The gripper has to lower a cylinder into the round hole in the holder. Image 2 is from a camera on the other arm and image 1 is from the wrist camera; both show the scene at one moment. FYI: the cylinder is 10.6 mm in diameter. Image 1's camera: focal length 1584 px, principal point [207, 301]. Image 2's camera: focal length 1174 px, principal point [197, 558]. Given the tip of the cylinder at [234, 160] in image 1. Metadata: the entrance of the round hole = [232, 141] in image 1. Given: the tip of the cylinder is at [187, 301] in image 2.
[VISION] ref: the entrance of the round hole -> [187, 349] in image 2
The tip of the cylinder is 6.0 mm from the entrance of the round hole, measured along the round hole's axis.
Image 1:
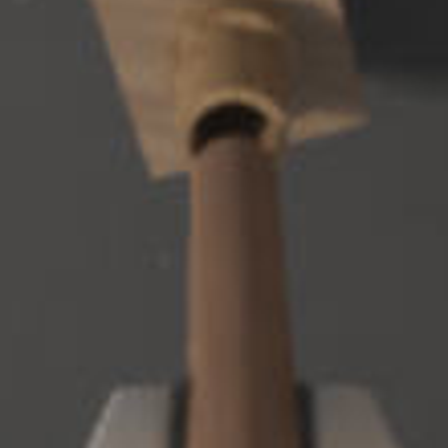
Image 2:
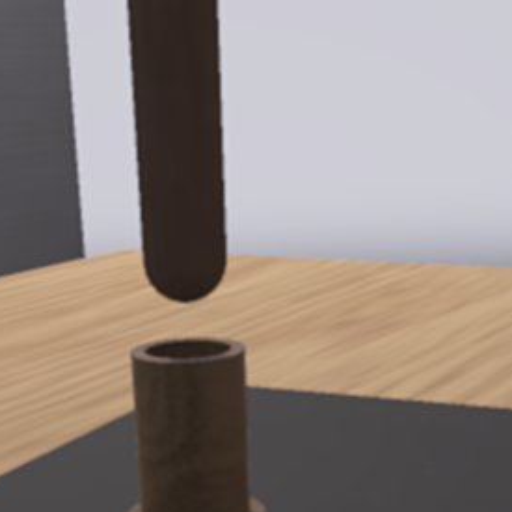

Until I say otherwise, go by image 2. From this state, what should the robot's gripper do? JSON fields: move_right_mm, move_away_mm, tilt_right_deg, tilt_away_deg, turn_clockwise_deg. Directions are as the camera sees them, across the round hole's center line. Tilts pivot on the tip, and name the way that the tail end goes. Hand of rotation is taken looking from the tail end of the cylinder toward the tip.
{"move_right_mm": -0.2, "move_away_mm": 0.1, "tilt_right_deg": 0, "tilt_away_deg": 0, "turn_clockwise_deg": 0}
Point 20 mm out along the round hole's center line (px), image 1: [234, 213]
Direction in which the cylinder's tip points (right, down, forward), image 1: [0.00, -0.51, 0.86]
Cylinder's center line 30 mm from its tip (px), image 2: [174, 42]
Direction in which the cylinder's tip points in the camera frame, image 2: [0.05, 0.92, 0.38]
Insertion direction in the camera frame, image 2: [0.04, 0.92, 0.38]
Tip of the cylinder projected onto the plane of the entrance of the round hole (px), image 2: [189, 349]
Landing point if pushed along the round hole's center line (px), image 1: [233, 140]
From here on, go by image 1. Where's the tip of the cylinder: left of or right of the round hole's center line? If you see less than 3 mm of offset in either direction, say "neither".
neither
